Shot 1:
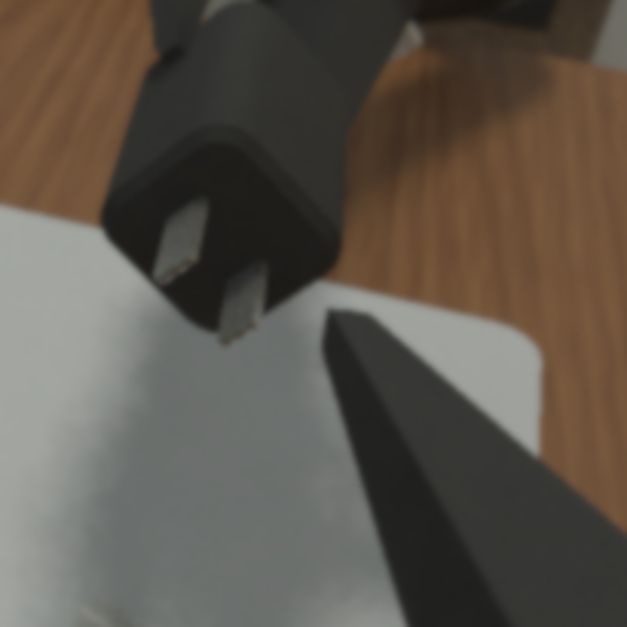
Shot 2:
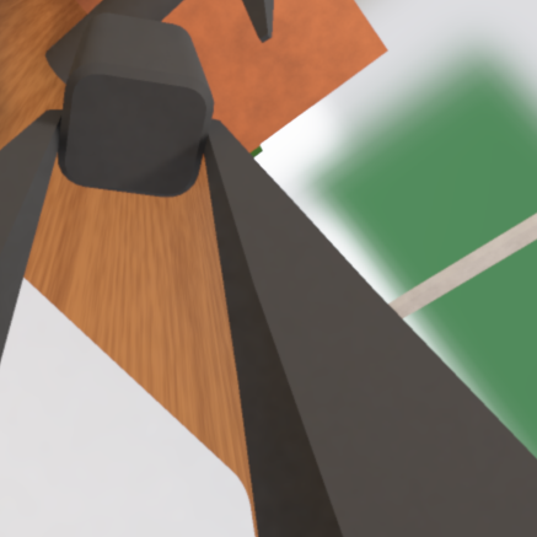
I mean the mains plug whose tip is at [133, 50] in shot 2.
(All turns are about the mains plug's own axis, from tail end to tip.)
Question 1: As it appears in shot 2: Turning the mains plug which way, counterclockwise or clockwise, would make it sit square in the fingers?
counterclockwise

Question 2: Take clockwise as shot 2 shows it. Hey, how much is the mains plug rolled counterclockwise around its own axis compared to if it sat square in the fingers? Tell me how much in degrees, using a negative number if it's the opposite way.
-6
